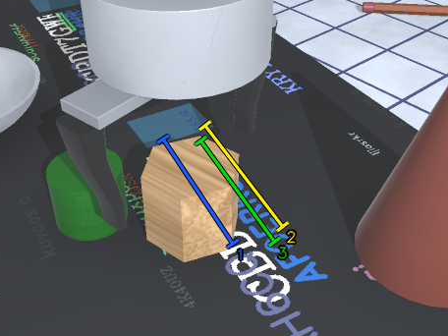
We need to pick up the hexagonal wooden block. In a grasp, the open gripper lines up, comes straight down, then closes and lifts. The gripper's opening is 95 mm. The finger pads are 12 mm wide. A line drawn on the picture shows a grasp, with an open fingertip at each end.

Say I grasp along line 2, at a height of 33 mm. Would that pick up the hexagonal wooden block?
No
